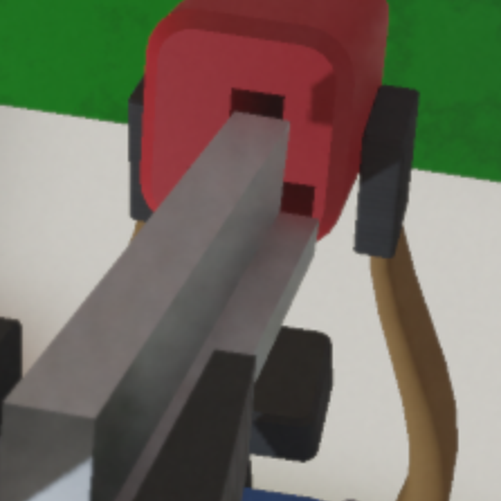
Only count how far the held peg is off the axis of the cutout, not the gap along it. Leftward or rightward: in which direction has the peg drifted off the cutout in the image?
Rightward

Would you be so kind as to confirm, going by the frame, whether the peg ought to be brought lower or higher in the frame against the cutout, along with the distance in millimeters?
Lower, 1.2 mm

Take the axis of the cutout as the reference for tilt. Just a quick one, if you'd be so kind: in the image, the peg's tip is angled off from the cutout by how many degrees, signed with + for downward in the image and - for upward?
+2.0°

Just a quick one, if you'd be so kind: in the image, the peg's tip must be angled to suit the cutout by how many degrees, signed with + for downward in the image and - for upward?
-2.0°
